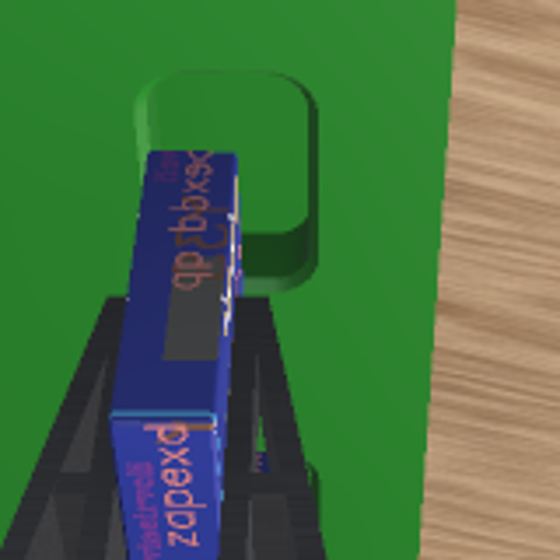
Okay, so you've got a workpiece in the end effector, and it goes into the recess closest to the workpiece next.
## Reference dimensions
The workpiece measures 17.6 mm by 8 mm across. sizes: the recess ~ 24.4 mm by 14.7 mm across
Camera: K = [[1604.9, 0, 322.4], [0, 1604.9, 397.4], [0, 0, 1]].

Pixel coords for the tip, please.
[197, 226]

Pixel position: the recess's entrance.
[230, 188]

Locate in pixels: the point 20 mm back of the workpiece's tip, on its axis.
[181, 379]

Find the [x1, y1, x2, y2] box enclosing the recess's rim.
[146, 80, 308, 285]

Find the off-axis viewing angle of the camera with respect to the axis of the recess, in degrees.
39

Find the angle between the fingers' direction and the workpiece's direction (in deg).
2

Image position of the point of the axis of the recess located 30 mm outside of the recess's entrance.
[210, 419]

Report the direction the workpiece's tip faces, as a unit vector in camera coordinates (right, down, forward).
[0.01, -0.71, 0.70]

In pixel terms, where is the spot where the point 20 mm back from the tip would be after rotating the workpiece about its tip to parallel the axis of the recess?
[181, 380]

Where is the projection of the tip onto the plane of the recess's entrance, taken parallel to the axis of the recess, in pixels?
[201, 190]

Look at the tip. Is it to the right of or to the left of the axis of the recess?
Left

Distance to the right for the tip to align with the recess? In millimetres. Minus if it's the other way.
+2.7

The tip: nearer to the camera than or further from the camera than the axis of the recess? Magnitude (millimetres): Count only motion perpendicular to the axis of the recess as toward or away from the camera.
0.6 mm further
